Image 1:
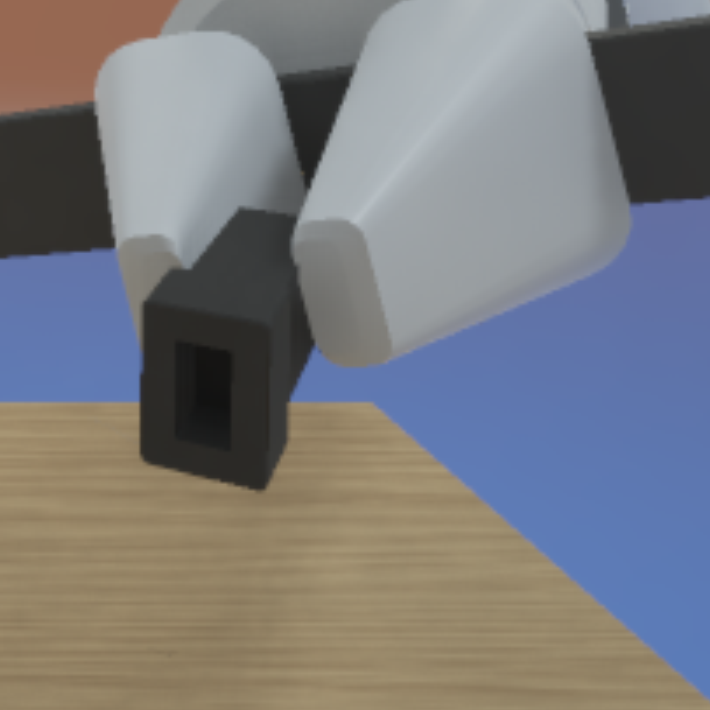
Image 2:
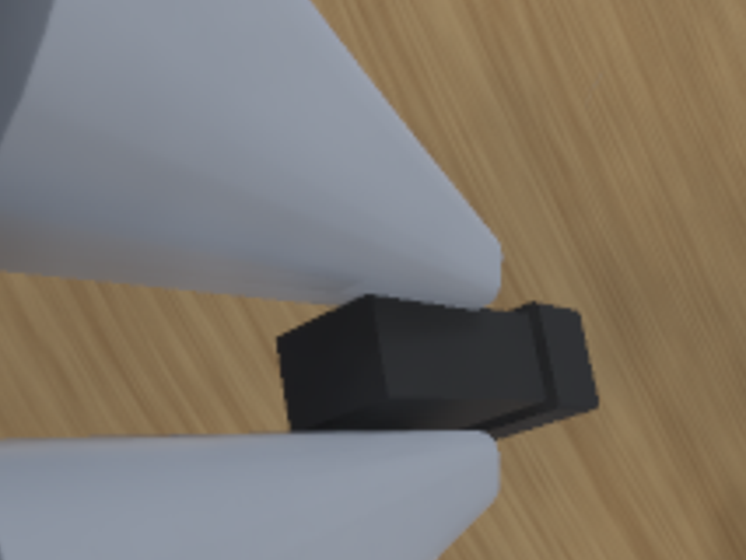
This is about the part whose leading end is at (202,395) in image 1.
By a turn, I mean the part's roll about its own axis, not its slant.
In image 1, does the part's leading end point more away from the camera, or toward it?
toward
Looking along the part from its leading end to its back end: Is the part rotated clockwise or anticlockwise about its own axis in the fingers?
clockwise
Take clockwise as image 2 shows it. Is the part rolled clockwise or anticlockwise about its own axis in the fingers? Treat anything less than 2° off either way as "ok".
anticlockwise
